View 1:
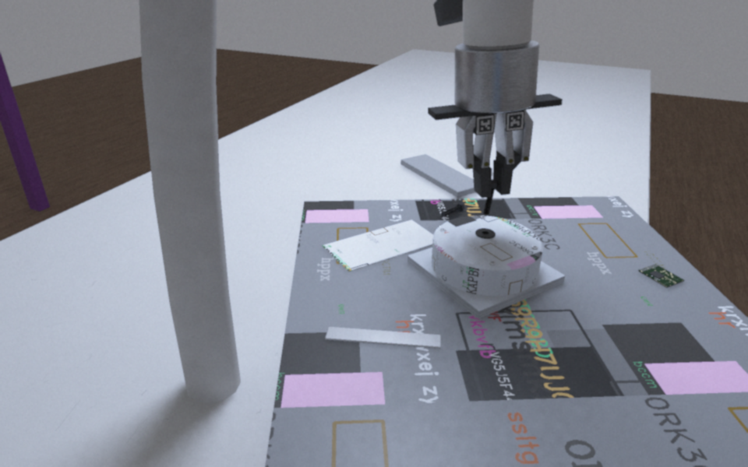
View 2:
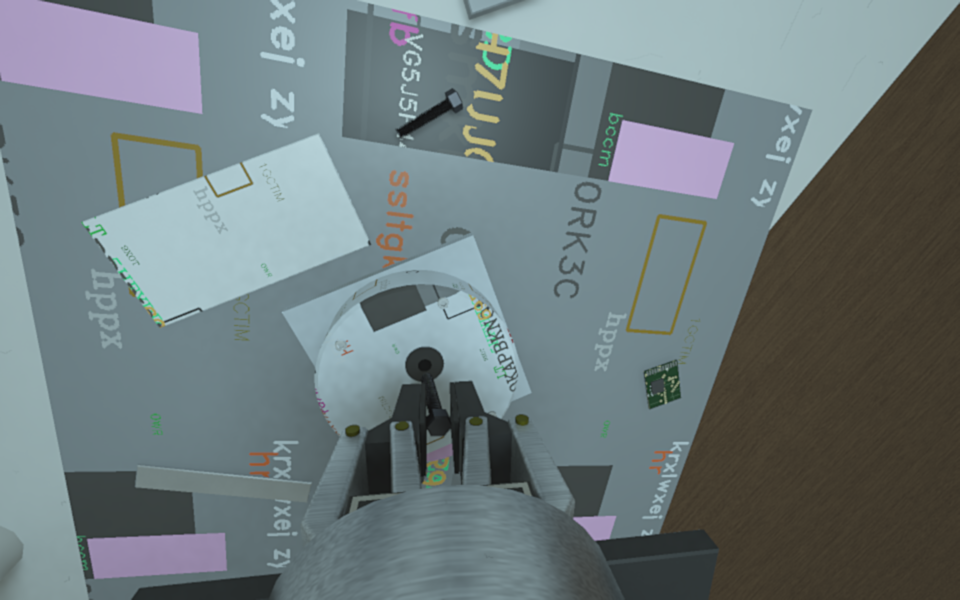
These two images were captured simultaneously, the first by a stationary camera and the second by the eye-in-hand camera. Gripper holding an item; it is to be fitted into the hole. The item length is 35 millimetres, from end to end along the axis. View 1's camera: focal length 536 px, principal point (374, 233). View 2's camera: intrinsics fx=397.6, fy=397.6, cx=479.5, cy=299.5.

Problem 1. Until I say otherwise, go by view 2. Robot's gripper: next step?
Tilt the item's back end 4 degrees to the left and 3 degrees toward the viewer, pivoting on its tip. Shift the item 3.6 mm away from the viewer. Then guide it straight in.
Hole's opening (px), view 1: (485, 232)
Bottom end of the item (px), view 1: (486, 213)
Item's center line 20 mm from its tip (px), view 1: (490, 195)
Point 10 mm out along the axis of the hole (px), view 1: (486, 223)
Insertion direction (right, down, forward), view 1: [-0.01, 0.87, 0.49]
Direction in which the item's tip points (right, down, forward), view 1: [-0.09, 0.85, 0.51]
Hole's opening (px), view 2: (424, 365)
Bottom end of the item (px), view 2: (426, 378)
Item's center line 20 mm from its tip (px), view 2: (433, 403)
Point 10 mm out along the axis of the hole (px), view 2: (426, 375)
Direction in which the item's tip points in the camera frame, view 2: [-0.26, -0.36, 0.90]
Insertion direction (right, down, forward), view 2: [-0.19, -0.32, 0.93]
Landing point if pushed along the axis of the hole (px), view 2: (424, 359)
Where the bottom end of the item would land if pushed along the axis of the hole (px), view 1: (484, 231)
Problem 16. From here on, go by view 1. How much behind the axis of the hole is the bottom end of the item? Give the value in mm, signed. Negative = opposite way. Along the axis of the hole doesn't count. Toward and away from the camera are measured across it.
+3.2
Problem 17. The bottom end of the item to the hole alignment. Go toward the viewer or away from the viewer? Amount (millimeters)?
Toward, 3.2 mm
